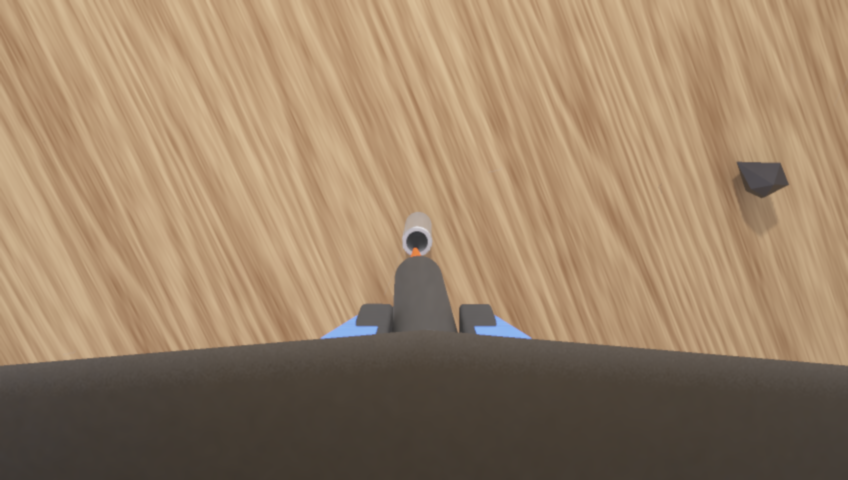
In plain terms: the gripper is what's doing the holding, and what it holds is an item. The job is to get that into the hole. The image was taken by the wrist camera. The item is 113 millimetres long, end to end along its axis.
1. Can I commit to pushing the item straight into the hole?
Not yet. Tilt the item's rear end 2° to the left, pivoting on its tip. Move the item 5 mm toward the bottom of the picture. Then guide it straight in.
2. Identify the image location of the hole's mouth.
(417, 241)
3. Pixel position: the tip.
(415, 250)
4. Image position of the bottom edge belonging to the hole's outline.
(417, 252)
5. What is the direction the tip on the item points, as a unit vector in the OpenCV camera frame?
[-0.03, -0.17, 0.98]
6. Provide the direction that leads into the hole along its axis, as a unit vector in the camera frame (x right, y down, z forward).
[0.00, -0.17, 0.99]
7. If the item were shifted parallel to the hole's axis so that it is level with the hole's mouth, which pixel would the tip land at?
(417, 230)
